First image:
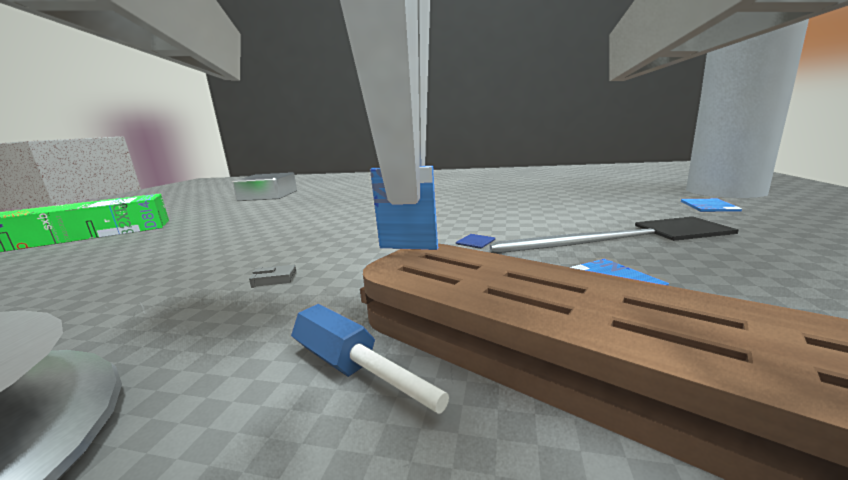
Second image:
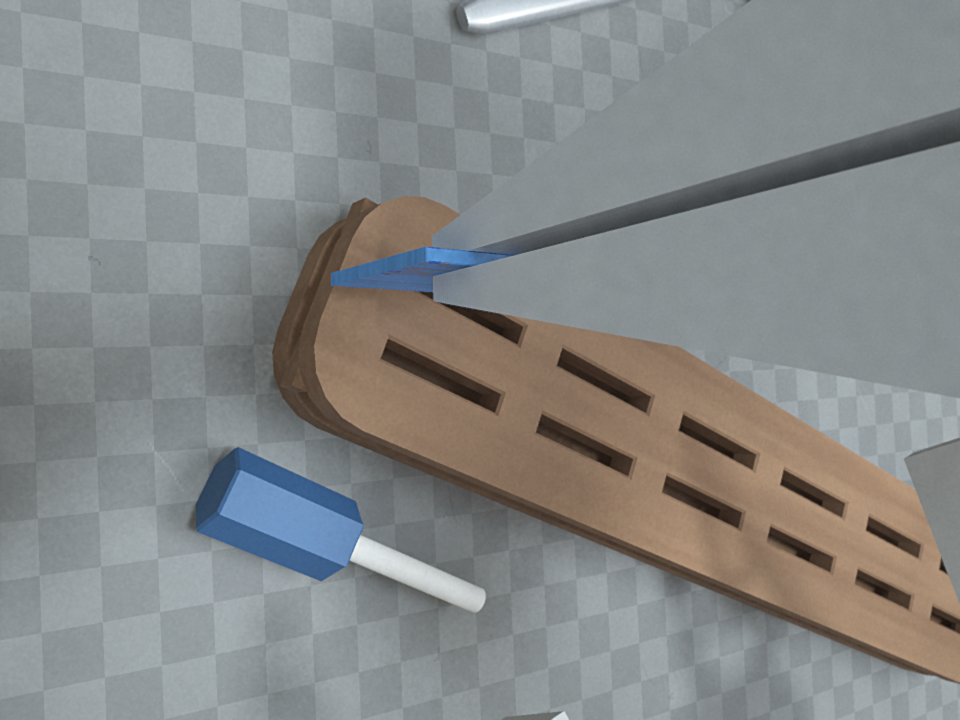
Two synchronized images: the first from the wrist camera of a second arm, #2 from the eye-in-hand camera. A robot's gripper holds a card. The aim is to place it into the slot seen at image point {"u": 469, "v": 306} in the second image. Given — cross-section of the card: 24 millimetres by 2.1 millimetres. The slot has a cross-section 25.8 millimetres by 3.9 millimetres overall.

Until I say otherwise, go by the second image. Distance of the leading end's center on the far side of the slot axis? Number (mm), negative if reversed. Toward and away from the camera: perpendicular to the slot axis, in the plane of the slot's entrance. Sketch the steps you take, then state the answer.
The second image: leading end at (396, 283), slot at (469, 306)
The first image: leading end at (408, 248), slot at (448, 260)
Let g be the gap along the axis, d the offset away from the second image's camera, and s the offset downward in the second image
s ≈ -6.6 mm
In the second image it looks -11.6 mm out along the axis: 0.54 g + 0.84 d + 0.03 s = -11.6
In the first image it looks 5.5 mm out along the axis: 0.93 g - 0.37 s = 5.5
Solving: g = 3.3 mm, d = -15.7 mm
=> -15.7
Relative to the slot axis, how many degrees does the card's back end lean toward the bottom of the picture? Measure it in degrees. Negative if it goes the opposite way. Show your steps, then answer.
Leading end at (396, 283)
10 mm back along its center line: (424, 277)
If it were straight, that would be at (425, 276)
The difference has a component of 0.7 px toward the bottom of the picture
At about 6.22 px/mm, that's 0.7 / 6.22 = 0.1 mm
Its back end leans asin(0.1 / 10) = 1° that way, so its leading end points toward the top of the picture
=> +1
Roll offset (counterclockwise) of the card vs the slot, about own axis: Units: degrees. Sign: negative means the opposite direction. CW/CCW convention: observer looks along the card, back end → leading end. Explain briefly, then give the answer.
Across its leading end, its midline runs from (396, 277) to (396, 290)
Matched to the slot, that would run from (398, 278) to (394, 289)
So it's rolled about 23° counterclockwise
=> +23
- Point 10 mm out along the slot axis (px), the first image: (447, 235)
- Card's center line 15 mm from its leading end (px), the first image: (405, 211)
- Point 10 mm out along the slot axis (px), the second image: (499, 301)
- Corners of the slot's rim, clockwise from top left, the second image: (415, 266), (525, 326), (519, 344), (408, 285)
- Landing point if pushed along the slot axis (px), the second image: (387, 286)
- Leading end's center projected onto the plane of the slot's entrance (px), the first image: (409, 256)
